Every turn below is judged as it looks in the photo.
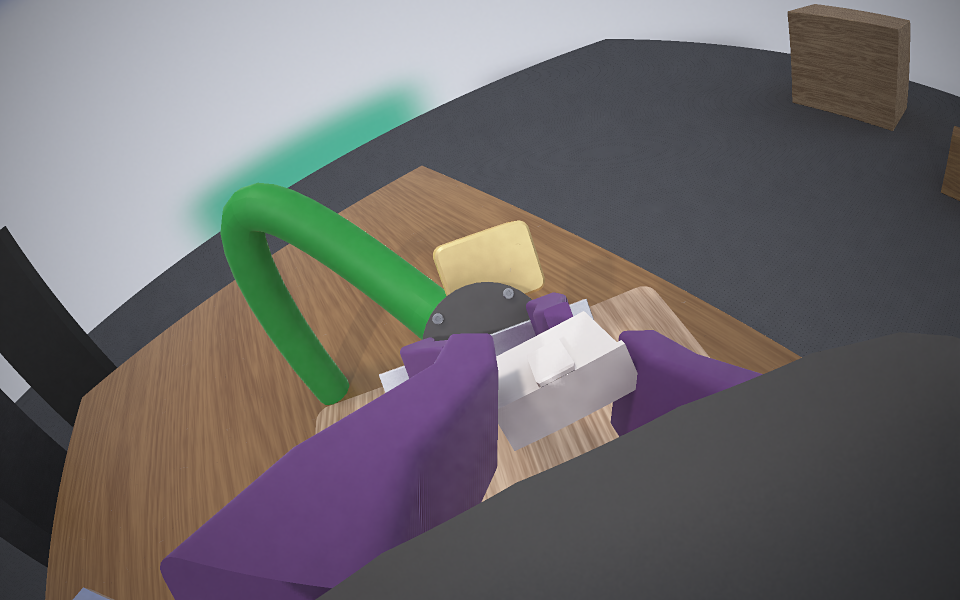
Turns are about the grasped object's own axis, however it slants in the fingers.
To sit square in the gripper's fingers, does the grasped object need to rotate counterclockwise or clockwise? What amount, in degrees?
clockwise, 28°
